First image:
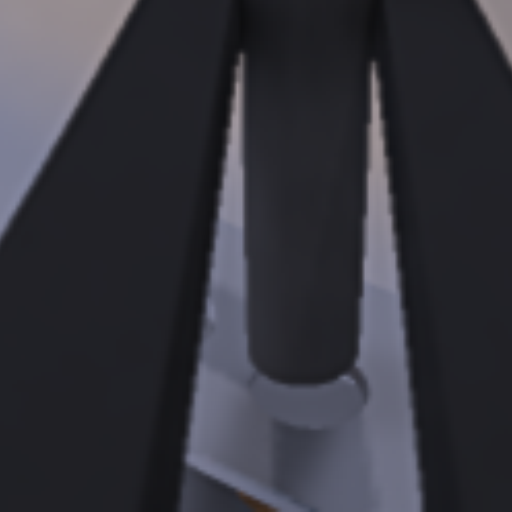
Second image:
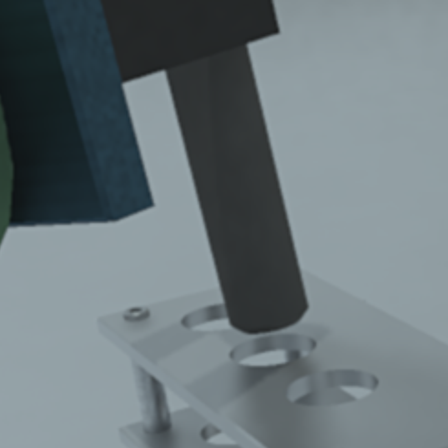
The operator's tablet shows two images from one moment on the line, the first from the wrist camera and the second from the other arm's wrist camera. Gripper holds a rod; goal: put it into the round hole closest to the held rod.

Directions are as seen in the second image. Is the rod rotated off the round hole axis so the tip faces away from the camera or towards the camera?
Towards
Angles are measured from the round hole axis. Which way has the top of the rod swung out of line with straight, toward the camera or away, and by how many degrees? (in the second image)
Away from the camera, 4°
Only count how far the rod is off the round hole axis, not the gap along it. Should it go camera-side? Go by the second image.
Yes.
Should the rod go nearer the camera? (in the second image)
Yes
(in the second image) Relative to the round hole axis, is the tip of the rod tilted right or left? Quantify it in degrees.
5 degrees right
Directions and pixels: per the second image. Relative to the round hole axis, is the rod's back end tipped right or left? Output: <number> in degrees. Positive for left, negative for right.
5
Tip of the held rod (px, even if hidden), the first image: x=303, y=356
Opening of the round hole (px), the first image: x=310, y=387
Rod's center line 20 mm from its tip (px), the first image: x=304, y=239
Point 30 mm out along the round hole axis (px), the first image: x=347, y=209
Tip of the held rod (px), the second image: x=271, y=323
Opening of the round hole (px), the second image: x=273, y=349
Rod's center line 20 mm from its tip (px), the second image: x=242, y=205
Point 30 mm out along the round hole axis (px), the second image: x=246, y=168
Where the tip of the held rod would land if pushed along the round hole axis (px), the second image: x=274, y=343
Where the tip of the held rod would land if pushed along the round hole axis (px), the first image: x=299, y=374
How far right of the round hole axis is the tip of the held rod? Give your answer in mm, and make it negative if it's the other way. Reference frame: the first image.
-2
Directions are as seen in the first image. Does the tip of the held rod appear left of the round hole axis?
Yes
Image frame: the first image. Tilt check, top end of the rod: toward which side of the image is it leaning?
Left
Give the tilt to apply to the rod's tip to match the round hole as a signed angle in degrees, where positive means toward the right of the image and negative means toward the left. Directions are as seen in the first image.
-7°
